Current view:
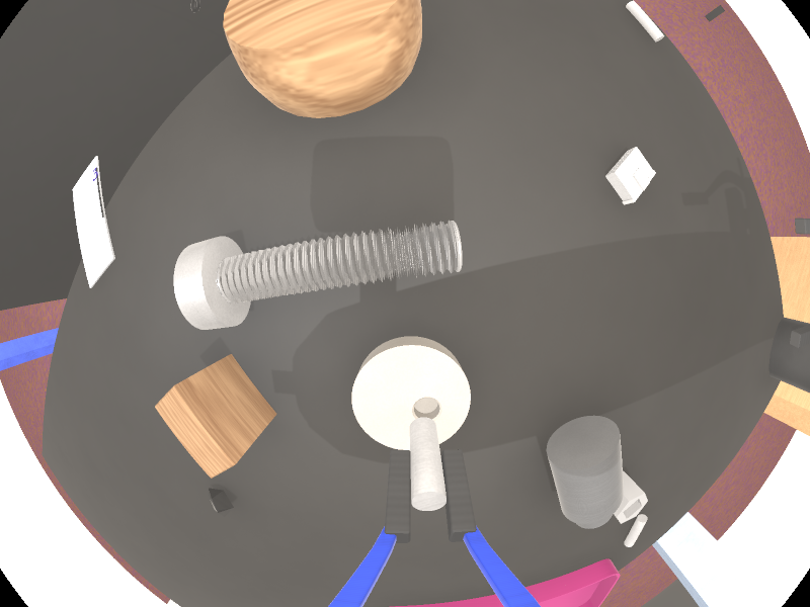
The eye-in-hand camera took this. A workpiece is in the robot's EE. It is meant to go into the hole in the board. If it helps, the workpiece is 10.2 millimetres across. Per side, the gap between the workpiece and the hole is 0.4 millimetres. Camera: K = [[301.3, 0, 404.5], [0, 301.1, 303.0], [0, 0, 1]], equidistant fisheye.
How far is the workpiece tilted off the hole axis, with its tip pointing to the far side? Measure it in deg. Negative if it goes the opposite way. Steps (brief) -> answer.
If it were straight, the workpiece would be seen about 31° from end-on
It's seen about 40° from end-on
Its tail end leans 40 - 31 = 9° to the far side, so its tip points to the near side
Answer: -9
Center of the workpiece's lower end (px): (423, 427)
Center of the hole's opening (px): (427, 410)
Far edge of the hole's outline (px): (428, 421)
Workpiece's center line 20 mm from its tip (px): (426, 465)
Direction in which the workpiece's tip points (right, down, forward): [0.00, -0.28, 0.96]
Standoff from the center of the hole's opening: 14.5 mm
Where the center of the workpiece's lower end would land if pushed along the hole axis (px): (421, 410)
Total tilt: 9°
